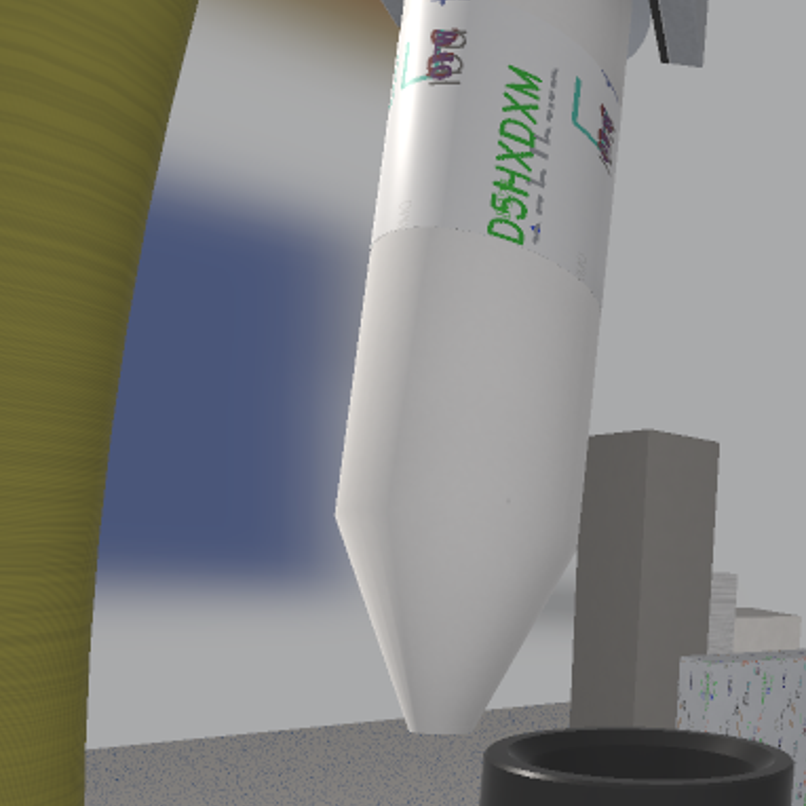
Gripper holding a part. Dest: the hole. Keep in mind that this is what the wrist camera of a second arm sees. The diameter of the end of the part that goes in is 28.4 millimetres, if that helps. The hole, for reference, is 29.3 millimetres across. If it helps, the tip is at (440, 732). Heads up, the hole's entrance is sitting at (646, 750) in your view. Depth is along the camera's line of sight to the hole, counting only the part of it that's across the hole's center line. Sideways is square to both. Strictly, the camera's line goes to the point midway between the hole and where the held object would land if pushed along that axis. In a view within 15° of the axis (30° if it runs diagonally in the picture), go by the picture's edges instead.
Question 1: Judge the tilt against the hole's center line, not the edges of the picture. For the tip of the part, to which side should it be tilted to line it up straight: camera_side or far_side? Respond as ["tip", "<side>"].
["tip", "far_side"]
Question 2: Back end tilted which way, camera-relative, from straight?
Away from the camera.
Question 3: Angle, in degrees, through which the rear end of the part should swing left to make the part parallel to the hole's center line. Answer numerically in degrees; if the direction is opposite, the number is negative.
1
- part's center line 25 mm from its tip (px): (463, 540)
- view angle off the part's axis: 85 deg
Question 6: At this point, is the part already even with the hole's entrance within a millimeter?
yes
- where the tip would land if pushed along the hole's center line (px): (440, 735)
